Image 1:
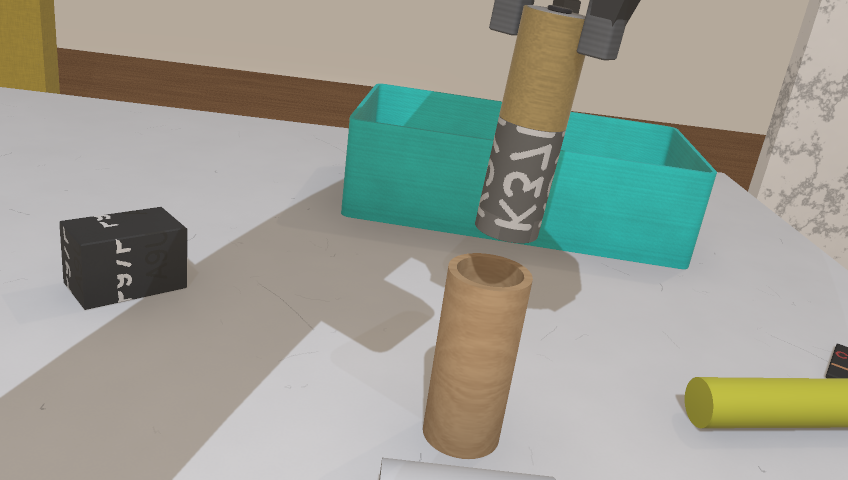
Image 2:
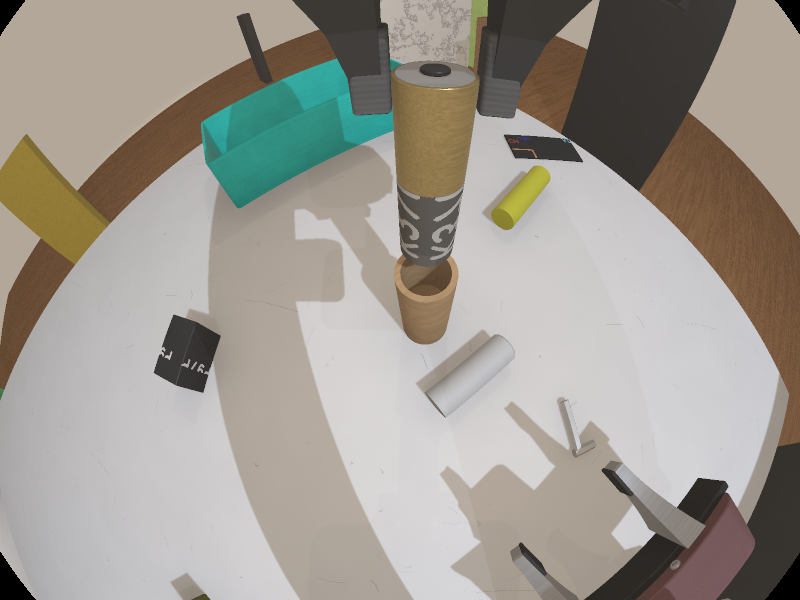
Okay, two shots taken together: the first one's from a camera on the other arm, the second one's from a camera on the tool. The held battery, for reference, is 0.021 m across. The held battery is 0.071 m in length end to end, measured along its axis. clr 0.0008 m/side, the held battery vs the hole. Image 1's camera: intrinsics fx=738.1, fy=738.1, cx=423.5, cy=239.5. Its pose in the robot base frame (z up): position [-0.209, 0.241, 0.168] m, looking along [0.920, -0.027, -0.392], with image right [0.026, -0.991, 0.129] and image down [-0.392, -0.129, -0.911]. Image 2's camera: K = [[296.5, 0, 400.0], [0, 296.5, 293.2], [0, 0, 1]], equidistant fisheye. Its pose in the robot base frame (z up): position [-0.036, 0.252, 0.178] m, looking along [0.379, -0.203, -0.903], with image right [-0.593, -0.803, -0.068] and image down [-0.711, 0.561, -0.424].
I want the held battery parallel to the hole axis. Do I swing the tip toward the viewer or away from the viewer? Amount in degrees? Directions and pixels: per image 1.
1.0° away
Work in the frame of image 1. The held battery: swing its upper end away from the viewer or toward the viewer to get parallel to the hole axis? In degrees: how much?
1.0° toward
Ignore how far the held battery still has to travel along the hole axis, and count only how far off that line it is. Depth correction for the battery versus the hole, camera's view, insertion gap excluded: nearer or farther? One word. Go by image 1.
nearer
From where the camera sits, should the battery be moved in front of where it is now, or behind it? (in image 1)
in front
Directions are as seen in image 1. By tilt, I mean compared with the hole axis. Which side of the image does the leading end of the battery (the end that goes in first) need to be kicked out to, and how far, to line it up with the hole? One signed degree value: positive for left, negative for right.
-2.8°
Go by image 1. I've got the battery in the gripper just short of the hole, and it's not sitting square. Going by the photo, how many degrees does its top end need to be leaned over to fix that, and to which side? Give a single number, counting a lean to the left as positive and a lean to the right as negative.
2.8°
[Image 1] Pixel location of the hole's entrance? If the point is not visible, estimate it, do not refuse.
(490, 271)
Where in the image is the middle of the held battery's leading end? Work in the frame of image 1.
(506, 230)
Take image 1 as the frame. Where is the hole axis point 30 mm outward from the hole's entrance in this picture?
(506, 185)
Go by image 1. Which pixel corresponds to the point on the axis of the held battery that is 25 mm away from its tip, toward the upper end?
(523, 158)
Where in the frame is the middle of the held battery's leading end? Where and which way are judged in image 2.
(426, 245)
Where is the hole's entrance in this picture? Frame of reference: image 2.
(426, 272)
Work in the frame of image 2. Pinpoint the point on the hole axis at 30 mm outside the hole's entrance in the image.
(426, 230)
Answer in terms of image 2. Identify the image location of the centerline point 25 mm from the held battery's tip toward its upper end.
(429, 201)
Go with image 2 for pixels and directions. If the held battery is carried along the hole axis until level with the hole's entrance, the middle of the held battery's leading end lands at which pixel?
(426, 262)
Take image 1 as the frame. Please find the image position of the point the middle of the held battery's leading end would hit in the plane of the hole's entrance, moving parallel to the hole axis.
(499, 267)
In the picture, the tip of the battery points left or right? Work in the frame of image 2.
left
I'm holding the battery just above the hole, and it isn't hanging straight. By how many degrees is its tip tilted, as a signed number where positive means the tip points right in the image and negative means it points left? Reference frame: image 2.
-1.9°
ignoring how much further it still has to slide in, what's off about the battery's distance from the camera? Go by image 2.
it's too far
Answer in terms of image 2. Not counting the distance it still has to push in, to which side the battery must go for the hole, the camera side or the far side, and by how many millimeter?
To the camera side, 5 mm.
